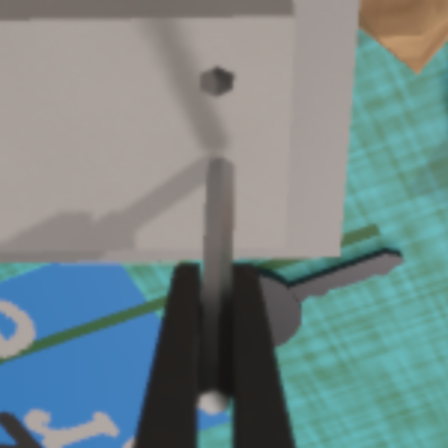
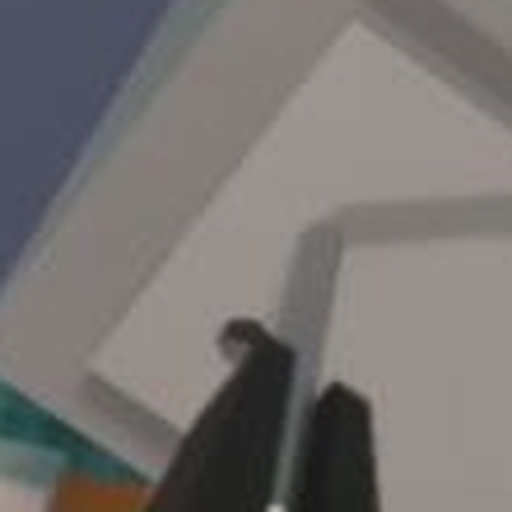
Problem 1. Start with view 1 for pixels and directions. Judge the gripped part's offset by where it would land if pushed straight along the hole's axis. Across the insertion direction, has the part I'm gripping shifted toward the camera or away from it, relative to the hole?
It has shifted away from the camera.
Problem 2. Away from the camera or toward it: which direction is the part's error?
Away from the camera.
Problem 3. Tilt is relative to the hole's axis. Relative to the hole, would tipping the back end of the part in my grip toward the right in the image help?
Yes
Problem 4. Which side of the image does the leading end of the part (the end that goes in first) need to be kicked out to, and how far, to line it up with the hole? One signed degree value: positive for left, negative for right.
2.4°
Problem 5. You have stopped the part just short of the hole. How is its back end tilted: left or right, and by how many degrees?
Left, 2.4°
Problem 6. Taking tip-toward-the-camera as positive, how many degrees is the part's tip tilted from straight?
-4.9 degrees
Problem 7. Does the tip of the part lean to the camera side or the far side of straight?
It leans to the far side, by 4.9°.
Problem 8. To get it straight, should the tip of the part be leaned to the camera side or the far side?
Lean it 4.9° to the camera side.
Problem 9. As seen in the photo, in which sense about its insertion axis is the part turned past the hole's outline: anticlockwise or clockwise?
clockwise
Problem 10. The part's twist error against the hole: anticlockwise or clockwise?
The twist error is clockwise.
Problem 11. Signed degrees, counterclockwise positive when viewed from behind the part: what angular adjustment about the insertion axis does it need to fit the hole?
+9.8
